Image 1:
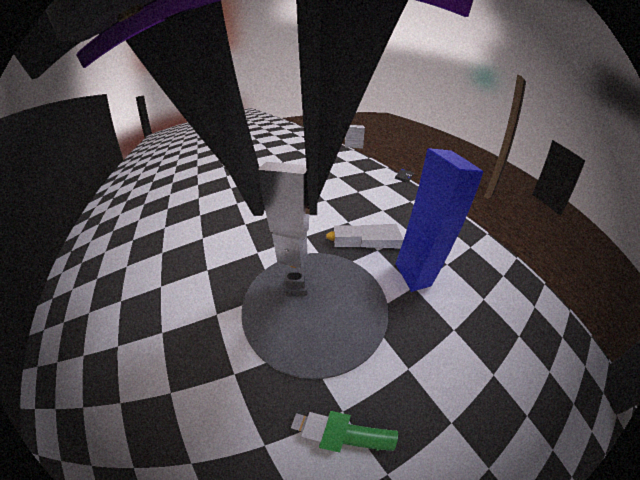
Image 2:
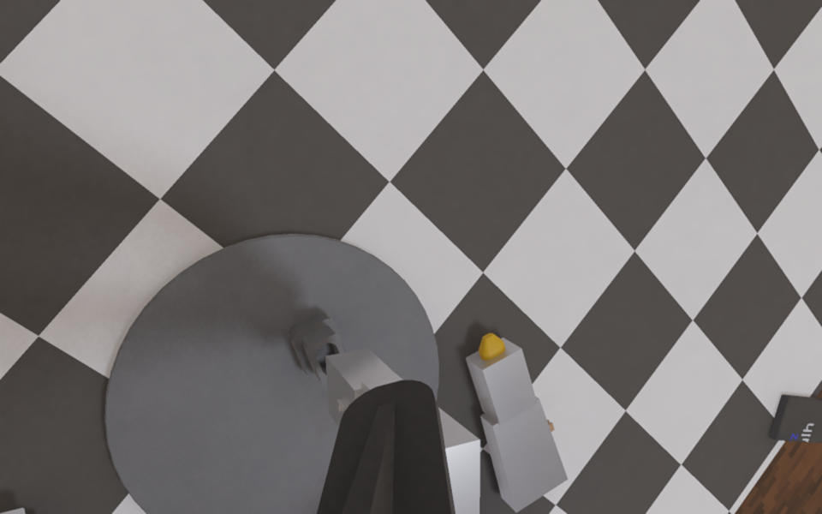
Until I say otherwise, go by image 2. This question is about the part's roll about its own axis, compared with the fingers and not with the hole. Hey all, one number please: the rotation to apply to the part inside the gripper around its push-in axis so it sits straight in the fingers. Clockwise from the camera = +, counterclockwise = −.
-17.4°
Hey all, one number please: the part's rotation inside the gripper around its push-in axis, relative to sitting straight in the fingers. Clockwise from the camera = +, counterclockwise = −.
17.4°
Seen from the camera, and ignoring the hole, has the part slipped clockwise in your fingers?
Yes
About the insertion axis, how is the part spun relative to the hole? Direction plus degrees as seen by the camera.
CW 17.4°
